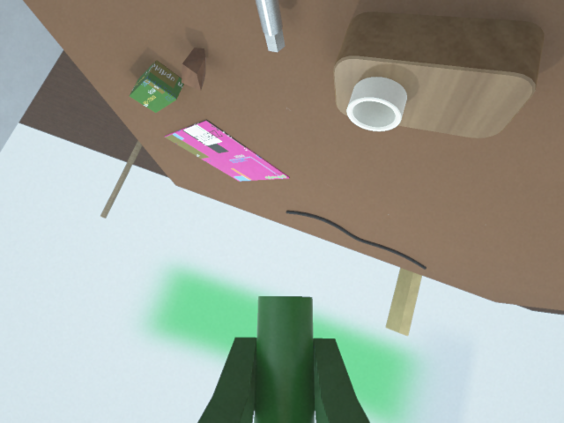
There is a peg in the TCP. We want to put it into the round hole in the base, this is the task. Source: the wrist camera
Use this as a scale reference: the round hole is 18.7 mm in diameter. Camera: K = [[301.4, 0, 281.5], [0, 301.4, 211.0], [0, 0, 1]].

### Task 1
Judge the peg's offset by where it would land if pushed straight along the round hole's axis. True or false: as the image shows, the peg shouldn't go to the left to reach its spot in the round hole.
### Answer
True

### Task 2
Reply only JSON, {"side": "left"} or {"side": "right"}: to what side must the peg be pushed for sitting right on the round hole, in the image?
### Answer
{"side": "right"}

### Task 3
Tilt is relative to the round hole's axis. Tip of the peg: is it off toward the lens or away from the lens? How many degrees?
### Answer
Away from the lens, 3°

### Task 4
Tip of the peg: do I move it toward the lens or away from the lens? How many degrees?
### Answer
Toward the lens, 3°

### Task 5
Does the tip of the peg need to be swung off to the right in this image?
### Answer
Yes.

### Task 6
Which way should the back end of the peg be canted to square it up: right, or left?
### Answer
It should be canted left.

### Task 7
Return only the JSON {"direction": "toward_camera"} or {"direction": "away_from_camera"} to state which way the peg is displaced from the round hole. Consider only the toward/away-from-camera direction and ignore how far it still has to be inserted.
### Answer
{"direction": "toward_camera"}
